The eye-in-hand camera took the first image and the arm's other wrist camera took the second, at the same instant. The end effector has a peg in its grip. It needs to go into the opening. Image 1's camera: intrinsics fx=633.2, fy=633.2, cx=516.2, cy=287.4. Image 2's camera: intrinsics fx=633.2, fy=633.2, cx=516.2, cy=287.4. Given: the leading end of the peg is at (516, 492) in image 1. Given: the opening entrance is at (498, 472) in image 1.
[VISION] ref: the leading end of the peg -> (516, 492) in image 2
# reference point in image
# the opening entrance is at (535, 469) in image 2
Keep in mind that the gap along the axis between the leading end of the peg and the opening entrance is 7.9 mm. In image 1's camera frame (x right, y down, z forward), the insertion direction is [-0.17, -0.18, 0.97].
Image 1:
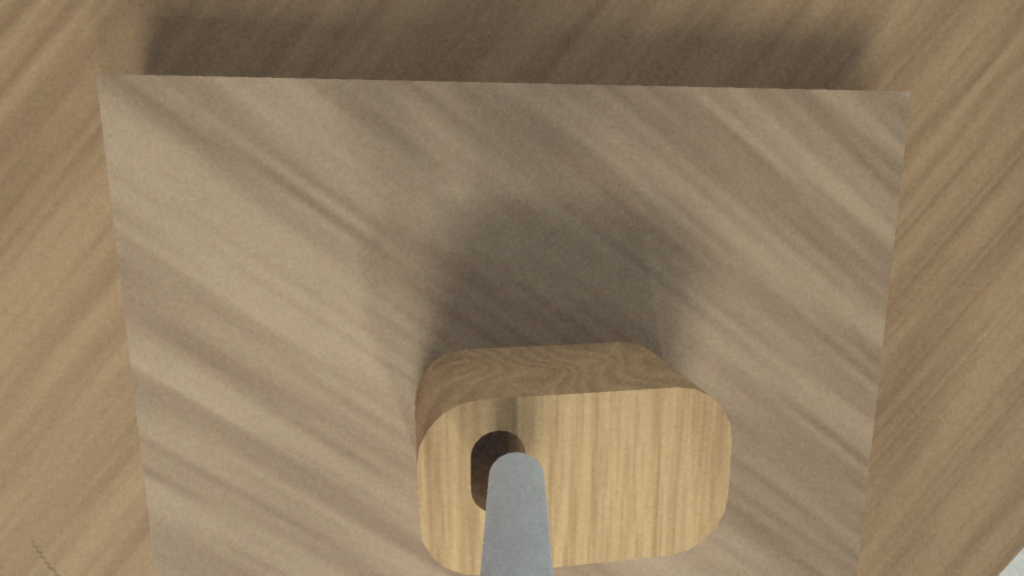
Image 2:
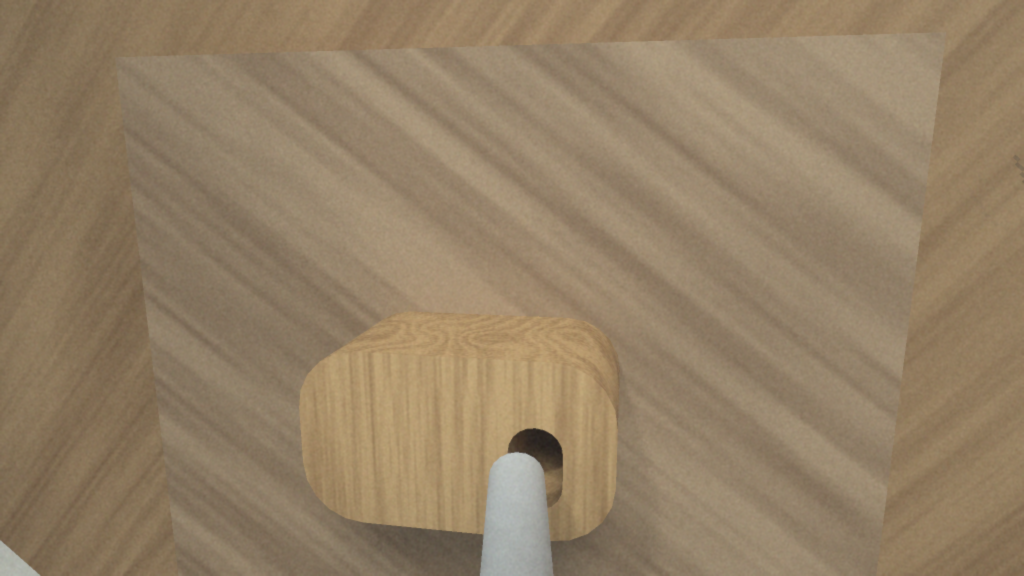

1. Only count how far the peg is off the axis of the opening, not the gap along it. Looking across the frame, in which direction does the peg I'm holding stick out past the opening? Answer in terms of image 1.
To the right.

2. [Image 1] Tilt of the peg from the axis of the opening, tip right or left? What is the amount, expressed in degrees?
right, 9°

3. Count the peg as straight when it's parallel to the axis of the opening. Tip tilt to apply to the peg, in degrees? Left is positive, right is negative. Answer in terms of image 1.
+9°
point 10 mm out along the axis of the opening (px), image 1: (507, 501)
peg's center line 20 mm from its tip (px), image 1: (516, 570)
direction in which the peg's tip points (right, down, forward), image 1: [0.00, -0.19, 0.98]
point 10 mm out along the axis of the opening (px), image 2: (526, 499)
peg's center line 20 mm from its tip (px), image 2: (516, 570)
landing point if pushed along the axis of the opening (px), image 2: (524, 469)
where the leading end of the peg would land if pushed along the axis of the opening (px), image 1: (509, 470)

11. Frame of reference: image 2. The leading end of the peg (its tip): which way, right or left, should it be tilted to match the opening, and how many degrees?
Right, 9°
